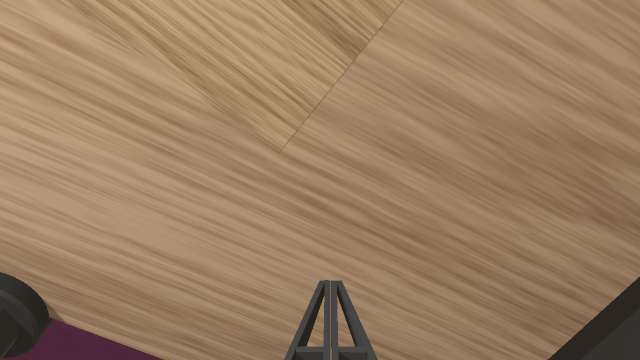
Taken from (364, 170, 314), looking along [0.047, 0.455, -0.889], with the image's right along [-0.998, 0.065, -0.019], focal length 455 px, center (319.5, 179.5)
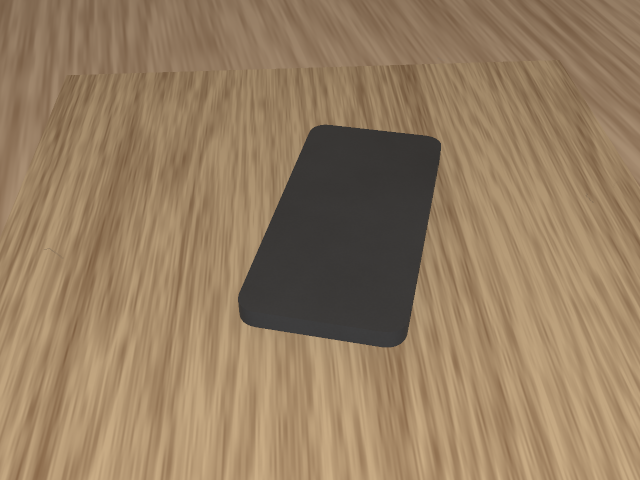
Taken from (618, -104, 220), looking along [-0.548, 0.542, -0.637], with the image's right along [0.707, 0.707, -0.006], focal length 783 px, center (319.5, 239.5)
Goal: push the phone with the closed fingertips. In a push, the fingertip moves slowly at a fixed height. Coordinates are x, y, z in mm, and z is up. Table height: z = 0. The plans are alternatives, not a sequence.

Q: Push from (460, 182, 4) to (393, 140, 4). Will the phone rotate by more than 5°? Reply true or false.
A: true

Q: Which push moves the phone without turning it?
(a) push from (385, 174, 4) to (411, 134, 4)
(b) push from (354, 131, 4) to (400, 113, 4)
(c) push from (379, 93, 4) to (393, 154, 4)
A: (a)

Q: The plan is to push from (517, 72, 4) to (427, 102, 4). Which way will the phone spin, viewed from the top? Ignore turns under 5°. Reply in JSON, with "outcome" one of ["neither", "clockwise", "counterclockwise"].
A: {"outcome": "clockwise"}

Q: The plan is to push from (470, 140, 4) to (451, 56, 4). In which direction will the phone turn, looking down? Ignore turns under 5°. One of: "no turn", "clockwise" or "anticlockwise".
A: clockwise

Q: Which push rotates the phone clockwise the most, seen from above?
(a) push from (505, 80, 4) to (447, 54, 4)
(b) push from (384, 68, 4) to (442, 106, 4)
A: (a)

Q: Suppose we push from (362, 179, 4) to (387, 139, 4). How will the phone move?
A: It slides along with almost no turn.

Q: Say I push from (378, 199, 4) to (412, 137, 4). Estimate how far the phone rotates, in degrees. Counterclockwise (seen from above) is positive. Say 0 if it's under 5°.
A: 0

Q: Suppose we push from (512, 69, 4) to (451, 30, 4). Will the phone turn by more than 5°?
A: Yes.
